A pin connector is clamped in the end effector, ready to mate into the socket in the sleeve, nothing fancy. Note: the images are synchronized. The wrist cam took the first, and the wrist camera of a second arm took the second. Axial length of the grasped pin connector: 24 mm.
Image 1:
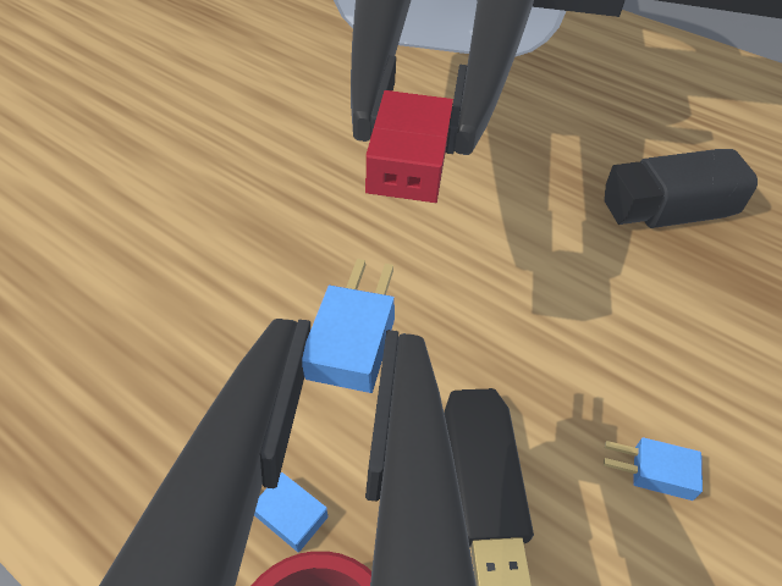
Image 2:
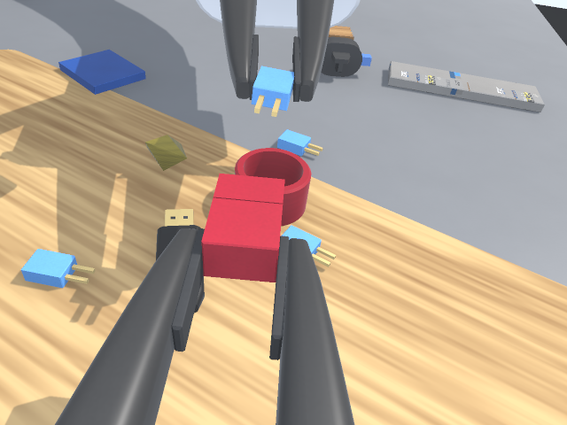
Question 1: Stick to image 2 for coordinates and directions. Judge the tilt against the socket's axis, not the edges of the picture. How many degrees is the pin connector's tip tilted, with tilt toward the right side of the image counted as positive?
-5°
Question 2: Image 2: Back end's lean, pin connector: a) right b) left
a
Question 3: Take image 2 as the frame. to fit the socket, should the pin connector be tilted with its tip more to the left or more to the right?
right
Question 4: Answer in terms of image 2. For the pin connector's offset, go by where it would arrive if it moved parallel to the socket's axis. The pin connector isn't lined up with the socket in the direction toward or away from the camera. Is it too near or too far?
Too near
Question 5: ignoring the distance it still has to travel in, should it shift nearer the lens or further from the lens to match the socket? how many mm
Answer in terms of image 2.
further from the lens, 6.2 mm
